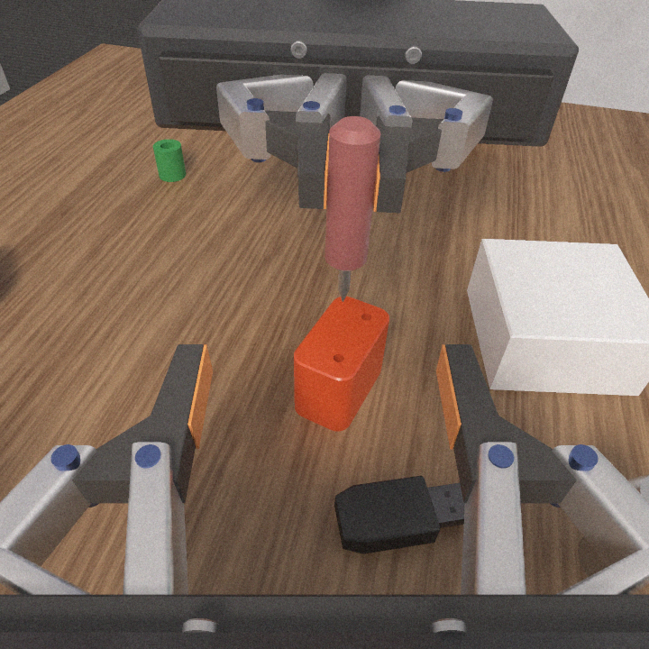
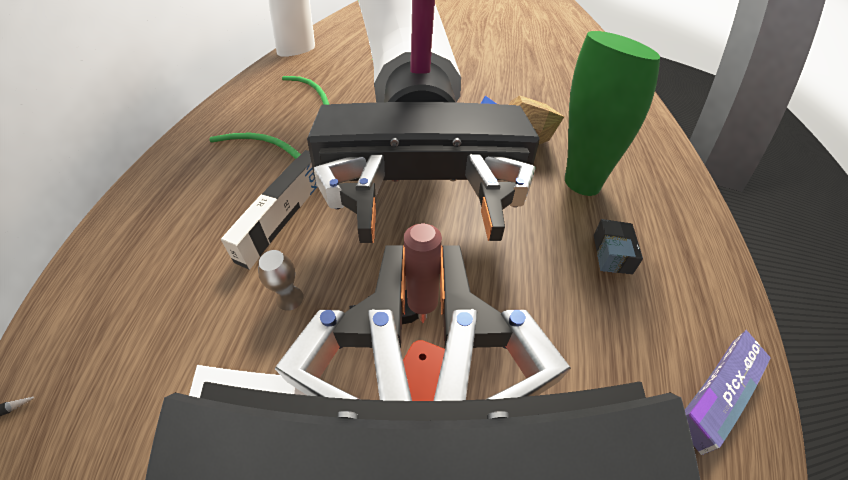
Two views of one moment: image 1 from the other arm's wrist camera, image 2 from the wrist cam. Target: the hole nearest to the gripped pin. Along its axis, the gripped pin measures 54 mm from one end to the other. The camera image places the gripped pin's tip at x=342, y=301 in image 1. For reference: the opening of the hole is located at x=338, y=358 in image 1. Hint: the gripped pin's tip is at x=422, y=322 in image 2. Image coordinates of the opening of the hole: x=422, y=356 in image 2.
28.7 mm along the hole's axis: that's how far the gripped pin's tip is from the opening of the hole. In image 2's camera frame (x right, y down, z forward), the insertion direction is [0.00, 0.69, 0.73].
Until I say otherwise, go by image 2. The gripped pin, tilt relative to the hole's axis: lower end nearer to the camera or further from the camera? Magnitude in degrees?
0.5 deg nearer
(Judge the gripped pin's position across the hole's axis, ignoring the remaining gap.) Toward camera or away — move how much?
2.9 mm toward the camera.
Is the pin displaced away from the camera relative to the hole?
Yes
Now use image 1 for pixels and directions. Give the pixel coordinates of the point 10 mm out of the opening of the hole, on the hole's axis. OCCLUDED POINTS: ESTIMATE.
x=340, y=337
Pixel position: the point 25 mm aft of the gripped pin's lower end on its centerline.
x=347, y=231
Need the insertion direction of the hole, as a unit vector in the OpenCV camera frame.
[-0.03, 0.70, 0.71]
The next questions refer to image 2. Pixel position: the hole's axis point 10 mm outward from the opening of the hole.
x=422, y=348
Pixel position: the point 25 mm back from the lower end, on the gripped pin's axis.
x=422, y=288
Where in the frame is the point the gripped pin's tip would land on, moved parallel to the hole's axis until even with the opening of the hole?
x=422, y=351
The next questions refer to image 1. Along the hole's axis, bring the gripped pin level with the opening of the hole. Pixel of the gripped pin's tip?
x=338, y=364
